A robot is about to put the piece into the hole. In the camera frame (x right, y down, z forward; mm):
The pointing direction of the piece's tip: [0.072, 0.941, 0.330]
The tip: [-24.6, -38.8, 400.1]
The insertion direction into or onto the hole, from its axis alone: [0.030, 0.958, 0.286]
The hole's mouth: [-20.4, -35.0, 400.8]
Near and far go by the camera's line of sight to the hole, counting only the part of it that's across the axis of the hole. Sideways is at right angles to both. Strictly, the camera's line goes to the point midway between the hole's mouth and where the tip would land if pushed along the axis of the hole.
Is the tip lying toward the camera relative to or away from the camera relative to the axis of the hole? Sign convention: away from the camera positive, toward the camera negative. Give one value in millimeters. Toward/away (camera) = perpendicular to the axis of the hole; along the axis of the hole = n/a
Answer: 0.7
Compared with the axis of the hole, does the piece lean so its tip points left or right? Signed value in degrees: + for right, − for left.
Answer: 3
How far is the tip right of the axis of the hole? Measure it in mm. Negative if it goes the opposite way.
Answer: -4.1
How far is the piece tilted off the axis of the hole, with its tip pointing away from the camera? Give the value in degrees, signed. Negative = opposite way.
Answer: 3
